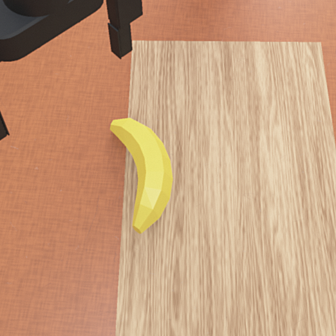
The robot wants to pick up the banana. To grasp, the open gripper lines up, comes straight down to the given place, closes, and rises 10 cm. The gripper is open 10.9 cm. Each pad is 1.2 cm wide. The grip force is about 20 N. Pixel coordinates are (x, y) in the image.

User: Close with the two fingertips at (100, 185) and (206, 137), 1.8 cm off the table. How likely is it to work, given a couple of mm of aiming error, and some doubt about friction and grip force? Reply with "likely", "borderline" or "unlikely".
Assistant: borderline
